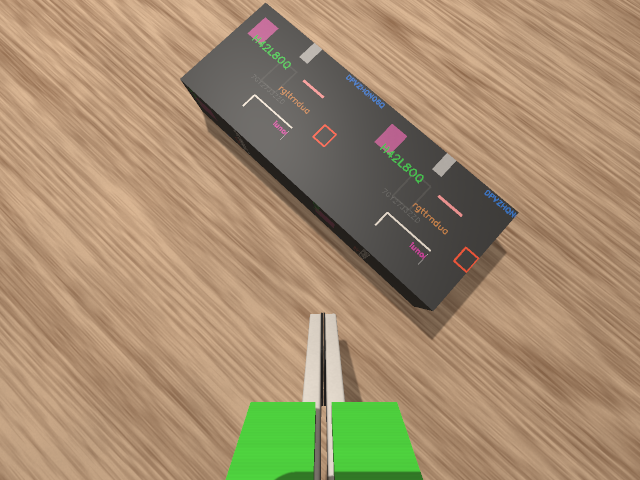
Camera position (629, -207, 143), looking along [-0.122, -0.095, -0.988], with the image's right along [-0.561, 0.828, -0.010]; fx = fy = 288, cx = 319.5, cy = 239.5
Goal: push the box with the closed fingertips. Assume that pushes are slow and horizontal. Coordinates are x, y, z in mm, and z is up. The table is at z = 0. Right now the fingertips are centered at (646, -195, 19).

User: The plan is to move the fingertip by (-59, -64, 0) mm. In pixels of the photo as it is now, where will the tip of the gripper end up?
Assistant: (279, 144)

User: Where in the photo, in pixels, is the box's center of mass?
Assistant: (340, 155)

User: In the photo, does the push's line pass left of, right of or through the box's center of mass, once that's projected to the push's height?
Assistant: Left of it

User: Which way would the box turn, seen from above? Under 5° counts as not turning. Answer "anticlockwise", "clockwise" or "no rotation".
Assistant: clockwise

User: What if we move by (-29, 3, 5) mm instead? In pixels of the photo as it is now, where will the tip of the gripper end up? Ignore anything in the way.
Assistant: (368, 282)

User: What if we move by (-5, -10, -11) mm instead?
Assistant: (310, 310)

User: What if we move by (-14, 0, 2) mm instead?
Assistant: (341, 308)
